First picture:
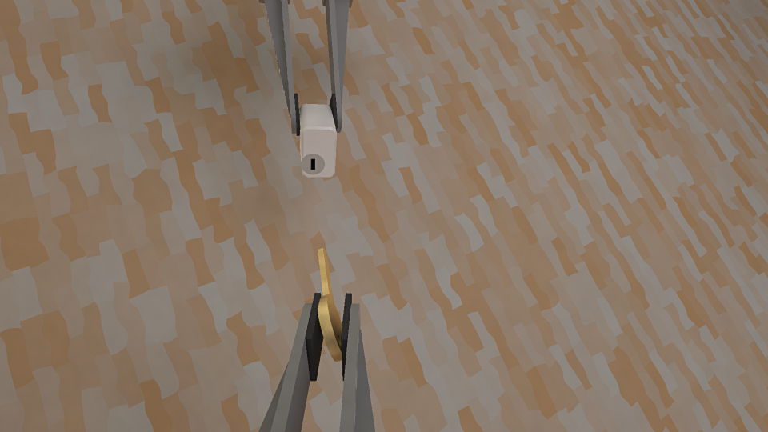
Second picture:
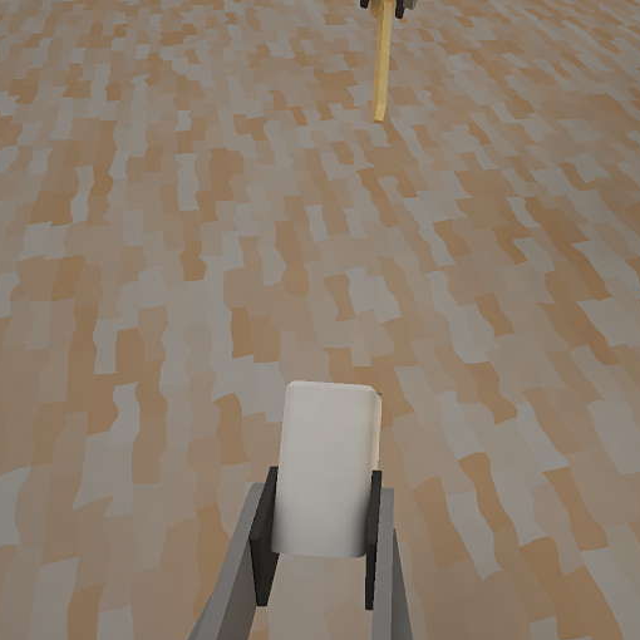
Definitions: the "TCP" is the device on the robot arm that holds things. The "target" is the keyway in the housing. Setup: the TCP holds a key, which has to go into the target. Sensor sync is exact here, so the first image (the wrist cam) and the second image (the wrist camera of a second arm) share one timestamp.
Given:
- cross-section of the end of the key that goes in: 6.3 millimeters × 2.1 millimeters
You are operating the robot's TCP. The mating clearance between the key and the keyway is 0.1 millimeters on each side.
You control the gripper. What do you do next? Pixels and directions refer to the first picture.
Tilt the key's rear end 3 degrees away from the viewer, pivoting on its tip. Twist it 19 degrees clockwise, as seen from its rear end. Shift the key 1.7 mm toward the viewer. Then slide it straight in.
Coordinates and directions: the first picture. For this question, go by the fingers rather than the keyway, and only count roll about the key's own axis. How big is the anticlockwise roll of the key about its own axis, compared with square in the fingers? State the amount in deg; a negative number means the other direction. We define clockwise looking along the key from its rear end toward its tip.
14
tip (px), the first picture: (322, 250)
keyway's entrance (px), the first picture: (313, 164)
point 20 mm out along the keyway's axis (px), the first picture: (315, 184)
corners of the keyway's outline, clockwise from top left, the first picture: (310, 158), (315, 158), (315, 169), (310, 169)
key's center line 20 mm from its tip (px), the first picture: (326, 285)
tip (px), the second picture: (377, 121)
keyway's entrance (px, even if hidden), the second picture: (355, 392)
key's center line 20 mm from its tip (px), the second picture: (382, 44)
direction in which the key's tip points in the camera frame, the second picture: [-0.06, 0.99, -0.11]
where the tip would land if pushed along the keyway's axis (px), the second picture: (355, 393)
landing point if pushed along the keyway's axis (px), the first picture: (313, 167)
